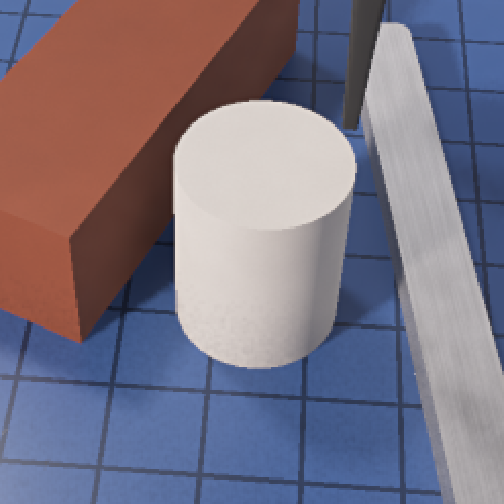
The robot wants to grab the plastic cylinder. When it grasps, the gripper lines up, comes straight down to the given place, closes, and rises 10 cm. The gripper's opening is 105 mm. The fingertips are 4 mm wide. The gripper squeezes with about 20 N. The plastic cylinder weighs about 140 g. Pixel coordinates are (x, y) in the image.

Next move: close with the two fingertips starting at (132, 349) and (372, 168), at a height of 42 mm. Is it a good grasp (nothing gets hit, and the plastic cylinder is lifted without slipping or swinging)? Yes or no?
Yes
